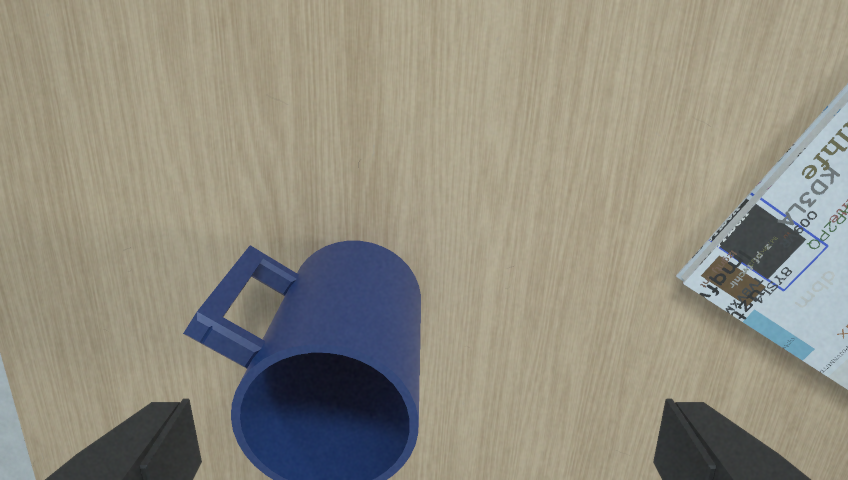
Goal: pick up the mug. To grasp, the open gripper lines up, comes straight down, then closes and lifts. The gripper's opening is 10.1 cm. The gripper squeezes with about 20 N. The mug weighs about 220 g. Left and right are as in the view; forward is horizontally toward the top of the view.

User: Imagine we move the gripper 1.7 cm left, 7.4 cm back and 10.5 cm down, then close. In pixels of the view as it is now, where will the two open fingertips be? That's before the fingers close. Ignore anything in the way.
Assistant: [277, 398] and [501, 398]

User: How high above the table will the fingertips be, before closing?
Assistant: 6.8 cm

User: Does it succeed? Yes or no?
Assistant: No

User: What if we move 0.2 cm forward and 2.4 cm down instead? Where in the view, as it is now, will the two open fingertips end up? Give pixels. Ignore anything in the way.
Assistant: [230, 361] and [622, 361]

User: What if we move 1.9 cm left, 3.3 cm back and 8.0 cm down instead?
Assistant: [243, 353] and [510, 353]

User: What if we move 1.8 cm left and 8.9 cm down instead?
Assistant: [243, 263] and [515, 263]

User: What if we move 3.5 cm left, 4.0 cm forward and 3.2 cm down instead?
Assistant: [83, 211] and [491, 210]

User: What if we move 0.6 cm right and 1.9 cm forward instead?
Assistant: [213, 355] and [704, 355]
